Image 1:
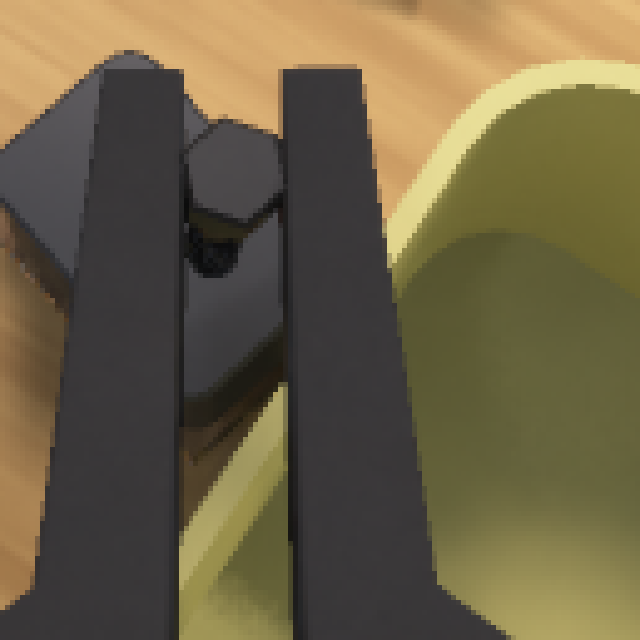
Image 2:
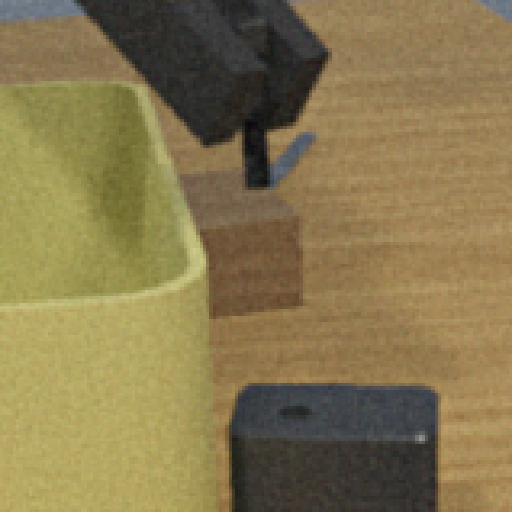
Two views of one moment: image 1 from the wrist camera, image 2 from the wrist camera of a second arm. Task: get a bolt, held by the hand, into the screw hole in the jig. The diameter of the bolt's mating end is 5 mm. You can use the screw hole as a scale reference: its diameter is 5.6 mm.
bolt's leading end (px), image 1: (212, 246)
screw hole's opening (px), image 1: (213, 252)
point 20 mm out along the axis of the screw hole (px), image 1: (211, 212)
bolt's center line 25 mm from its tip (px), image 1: (231, 182)
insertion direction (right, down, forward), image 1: [-0.01, 0.34, 0.94]
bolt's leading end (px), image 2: (258, 186)
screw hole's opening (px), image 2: (295, 412)
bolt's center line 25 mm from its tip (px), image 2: (245, 41)
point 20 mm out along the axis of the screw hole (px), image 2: (292, 302)
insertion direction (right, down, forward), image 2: [0.05, 0.95, 0.30]
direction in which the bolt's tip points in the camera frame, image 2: [0.11, 0.93, 0.34]
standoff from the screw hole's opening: 39 mm
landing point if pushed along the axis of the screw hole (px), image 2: (266, 401)
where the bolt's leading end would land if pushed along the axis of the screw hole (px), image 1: (215, 317)
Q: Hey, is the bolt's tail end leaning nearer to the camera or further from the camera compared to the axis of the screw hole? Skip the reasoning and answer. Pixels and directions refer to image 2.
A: nearer
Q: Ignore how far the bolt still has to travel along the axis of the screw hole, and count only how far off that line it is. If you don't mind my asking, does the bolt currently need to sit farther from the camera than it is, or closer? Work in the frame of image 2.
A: closer
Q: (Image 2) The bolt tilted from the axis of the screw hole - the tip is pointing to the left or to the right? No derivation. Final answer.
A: right
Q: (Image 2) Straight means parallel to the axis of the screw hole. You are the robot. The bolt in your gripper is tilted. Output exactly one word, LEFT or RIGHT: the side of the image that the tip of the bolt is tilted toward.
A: RIGHT
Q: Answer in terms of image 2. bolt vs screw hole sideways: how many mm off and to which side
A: 5 mm, left
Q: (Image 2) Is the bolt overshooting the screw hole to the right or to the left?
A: left
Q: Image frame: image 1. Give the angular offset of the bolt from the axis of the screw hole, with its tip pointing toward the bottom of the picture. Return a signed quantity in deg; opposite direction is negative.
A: 0
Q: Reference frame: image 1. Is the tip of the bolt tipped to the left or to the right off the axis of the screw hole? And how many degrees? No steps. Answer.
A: left, 4°
